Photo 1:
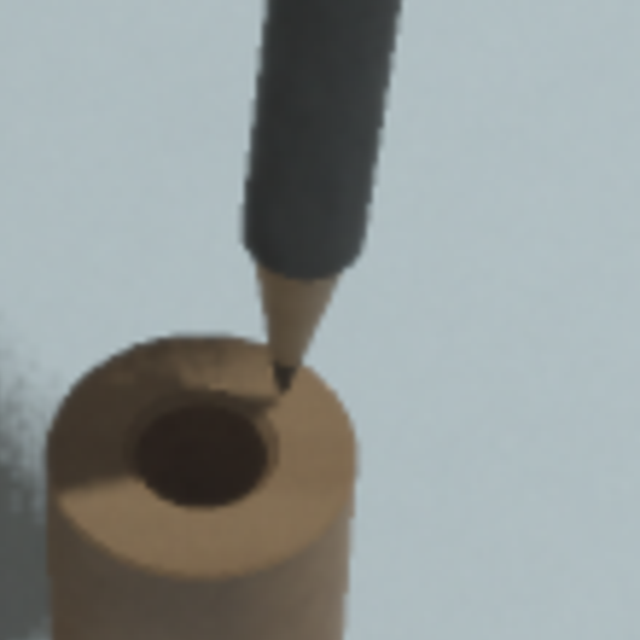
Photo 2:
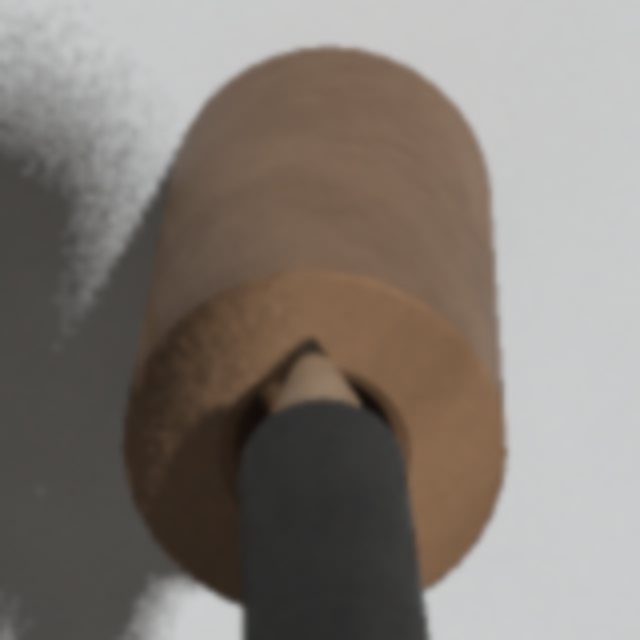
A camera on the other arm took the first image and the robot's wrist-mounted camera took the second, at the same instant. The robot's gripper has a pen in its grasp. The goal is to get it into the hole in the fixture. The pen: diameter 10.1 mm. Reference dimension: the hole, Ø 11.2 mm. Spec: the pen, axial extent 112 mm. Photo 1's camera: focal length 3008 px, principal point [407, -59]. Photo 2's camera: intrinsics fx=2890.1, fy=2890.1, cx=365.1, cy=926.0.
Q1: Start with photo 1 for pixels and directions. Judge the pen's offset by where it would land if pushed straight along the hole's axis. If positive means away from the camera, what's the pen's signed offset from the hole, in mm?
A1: +5.5 mm
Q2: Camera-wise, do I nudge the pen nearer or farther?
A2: nearer
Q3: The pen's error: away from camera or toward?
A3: Away from the camera.
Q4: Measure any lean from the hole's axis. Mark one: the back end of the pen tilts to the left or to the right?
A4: right
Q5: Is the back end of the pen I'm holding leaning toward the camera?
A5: Yes.
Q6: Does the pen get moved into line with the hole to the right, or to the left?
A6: left
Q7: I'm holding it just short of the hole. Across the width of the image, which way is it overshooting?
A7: To the right.
